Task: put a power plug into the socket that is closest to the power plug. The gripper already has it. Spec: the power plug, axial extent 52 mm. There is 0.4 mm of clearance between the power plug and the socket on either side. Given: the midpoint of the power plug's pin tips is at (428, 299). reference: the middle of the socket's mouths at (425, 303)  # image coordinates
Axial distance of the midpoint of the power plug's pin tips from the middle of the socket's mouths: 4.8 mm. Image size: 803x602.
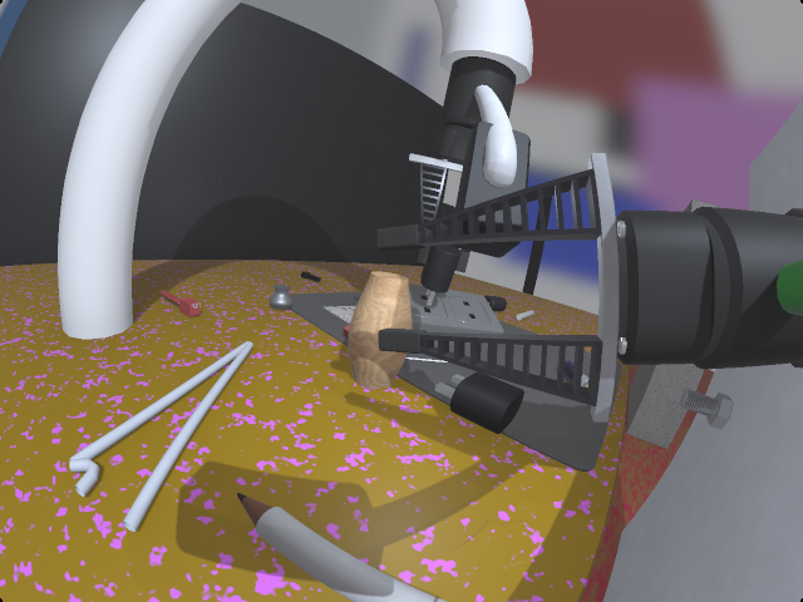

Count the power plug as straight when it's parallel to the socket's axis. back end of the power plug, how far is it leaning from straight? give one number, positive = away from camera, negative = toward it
+5°
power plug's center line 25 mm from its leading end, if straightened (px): (435, 274)
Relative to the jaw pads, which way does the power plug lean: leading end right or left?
left
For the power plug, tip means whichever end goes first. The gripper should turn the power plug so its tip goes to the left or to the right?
So the tip goes to the right.
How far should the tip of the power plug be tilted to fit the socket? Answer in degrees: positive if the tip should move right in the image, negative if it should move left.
+3°
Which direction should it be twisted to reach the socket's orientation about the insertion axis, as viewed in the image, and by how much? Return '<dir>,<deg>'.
counterclockwise,10
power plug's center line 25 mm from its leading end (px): (436, 274)
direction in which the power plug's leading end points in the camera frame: [-0.27, 0.87, 0.42]
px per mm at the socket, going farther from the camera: 0.5
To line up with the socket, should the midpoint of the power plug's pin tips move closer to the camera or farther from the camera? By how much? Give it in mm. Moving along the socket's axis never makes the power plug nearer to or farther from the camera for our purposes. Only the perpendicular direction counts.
Unclear from this view: somewhere between 6.0 mm closer and 4.0 mm farther. A closer look or another angle would help.
